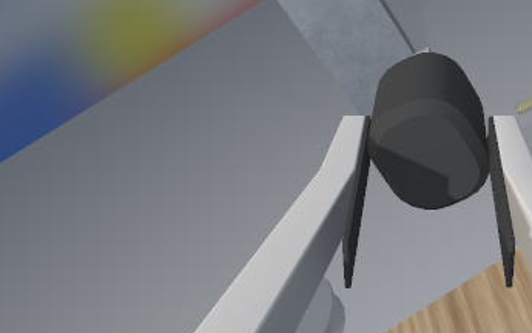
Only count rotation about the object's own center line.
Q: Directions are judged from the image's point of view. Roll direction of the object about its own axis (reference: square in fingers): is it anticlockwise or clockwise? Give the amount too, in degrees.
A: 29 deg anticlockwise

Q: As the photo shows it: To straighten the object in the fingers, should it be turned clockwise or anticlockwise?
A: clockwise

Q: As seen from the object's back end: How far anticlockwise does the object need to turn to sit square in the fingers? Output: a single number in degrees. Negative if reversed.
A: -29

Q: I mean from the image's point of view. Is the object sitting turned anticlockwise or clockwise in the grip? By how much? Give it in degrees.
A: 29 deg anticlockwise
